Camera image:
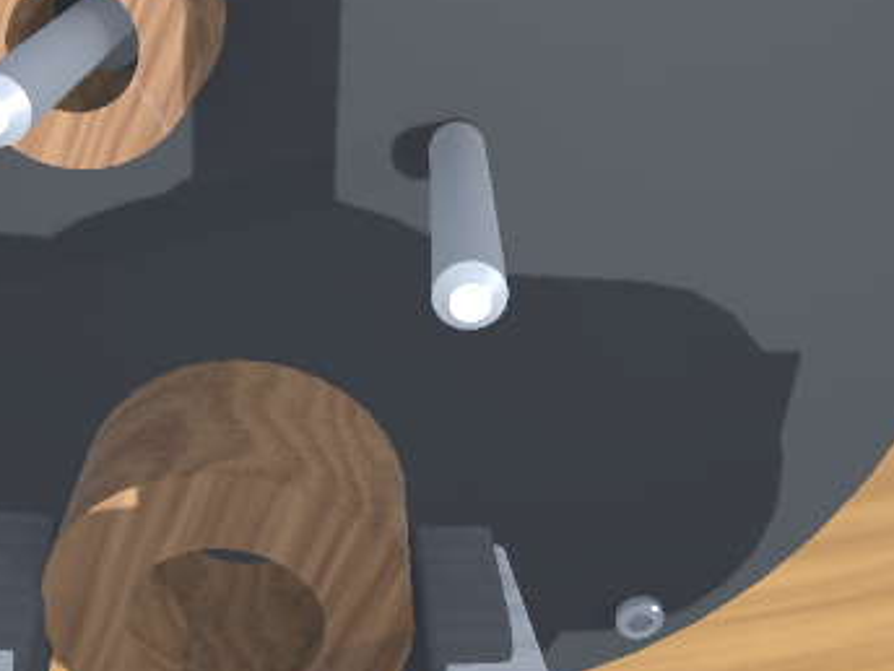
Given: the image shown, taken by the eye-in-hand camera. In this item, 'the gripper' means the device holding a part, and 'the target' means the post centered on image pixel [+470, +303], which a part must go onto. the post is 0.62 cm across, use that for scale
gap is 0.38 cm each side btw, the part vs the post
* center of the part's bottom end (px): (244, 497)
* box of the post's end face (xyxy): [449, 284, 491, 322]
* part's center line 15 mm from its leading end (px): (226, 616)
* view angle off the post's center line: 27°
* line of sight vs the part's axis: 35°
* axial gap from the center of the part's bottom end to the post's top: 7.2 mm
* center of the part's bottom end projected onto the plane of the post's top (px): (256, 448)
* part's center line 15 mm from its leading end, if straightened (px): (213, 620)
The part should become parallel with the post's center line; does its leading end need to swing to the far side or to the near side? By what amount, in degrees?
near side, 2°
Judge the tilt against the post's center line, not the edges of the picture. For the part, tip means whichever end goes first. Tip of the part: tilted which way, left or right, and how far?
3° to the left
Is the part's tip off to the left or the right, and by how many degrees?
The left, 3°
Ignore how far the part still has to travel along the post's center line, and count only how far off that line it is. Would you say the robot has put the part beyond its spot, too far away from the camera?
Yes
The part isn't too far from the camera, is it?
Yes, it is.
